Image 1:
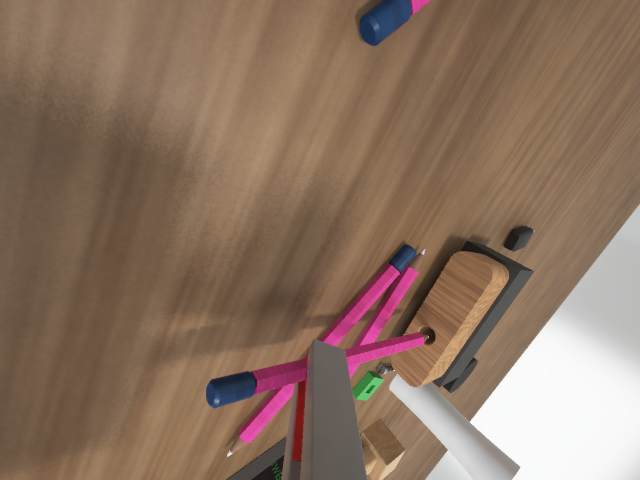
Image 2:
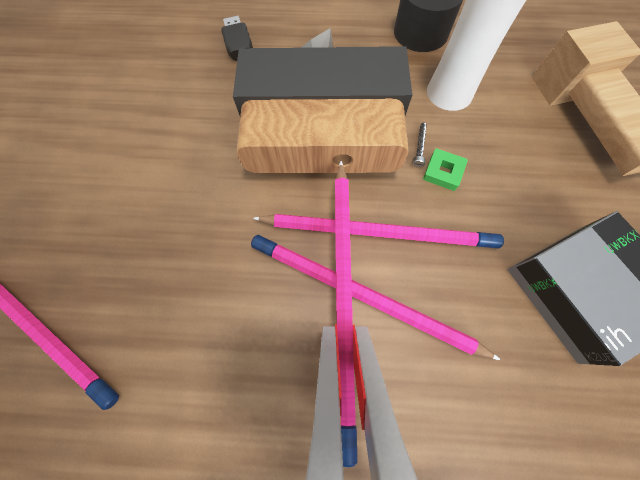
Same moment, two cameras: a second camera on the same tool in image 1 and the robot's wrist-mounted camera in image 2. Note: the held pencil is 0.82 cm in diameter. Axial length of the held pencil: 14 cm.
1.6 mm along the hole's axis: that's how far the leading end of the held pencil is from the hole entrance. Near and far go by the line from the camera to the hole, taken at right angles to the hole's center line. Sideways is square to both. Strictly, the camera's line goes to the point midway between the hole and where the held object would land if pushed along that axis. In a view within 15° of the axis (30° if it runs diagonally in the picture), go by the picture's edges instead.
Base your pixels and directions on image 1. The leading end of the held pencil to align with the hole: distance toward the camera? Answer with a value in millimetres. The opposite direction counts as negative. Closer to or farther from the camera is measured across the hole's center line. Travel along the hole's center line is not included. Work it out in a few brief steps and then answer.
Image 1: leading end at (428, 336), hole at (426, 335)
Image 2: leading end at (341, 161), hole at (342, 160)
Let g be the gap along the axis, d the offset away from image 1's camera, and s the offset downward in image 1
s ≈ 1.0 mm
In image 1 it looks -0.8 mm out along the axis: 0.47 g + 0.88 d = -0.8
In image 2 it looks 0.2 mm out along the axis: 0.83 g + 0.36 d - 0.43 s = 0.2
Solving: g = 1.5 mm, d = -1.7 mm
Final answer: -1.7
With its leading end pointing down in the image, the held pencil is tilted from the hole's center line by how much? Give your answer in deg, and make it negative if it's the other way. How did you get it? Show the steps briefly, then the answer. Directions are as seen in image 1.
Leading end at (428, 336)
50 mm back along its center line: (382, 348)
If it were straight, that would be at (382, 348)
The difference has a component of 0.0 px down in the image
At about 2.13 px/mm, that's 0.0 / 2.13 = 0.0 mm
Its back end leans asin(0.0 / 50) = 0° that way
Final answer: 0
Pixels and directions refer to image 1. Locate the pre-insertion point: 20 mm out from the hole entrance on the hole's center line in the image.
(410, 339)
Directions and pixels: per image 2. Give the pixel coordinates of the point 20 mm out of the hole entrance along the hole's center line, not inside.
(343, 192)
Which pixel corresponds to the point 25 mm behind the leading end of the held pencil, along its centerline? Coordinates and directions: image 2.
(341, 202)
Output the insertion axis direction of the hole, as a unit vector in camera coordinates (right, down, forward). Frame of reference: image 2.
[0.01, -0.94, 0.34]
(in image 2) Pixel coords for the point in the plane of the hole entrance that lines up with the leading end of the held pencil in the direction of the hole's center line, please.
(341, 158)
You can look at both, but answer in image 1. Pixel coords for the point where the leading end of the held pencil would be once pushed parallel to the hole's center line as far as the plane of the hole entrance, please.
(429, 336)
